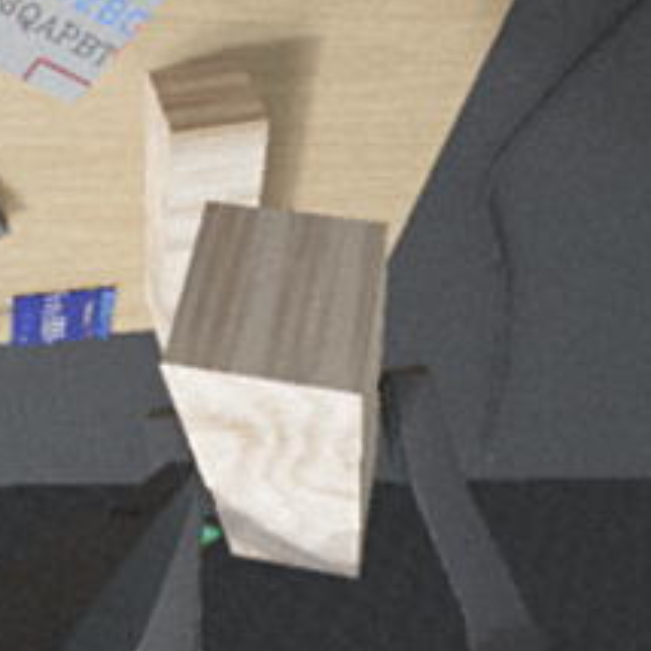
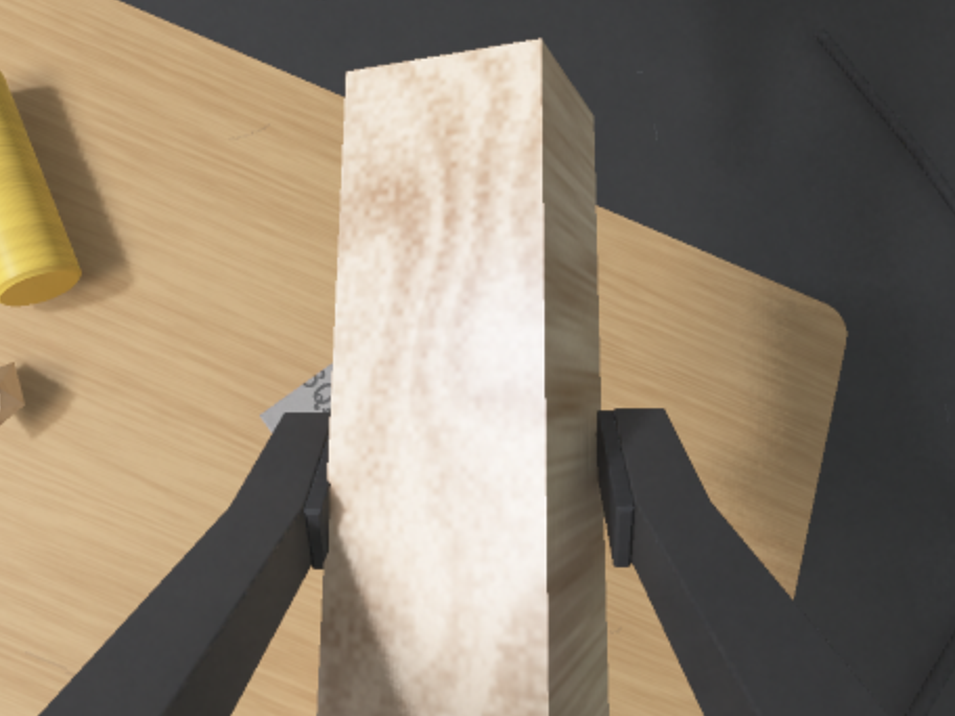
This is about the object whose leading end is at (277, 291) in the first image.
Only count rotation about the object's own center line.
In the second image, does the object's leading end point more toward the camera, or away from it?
away
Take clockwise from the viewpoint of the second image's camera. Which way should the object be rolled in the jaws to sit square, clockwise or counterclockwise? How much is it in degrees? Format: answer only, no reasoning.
clockwise, 20°
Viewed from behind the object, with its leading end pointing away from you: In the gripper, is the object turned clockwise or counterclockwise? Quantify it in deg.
counterclockwise, 20°
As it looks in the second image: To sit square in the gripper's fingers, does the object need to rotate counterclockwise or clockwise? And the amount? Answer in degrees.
clockwise, 20°
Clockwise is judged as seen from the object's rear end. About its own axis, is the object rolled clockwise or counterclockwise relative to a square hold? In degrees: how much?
counterclockwise, 20°
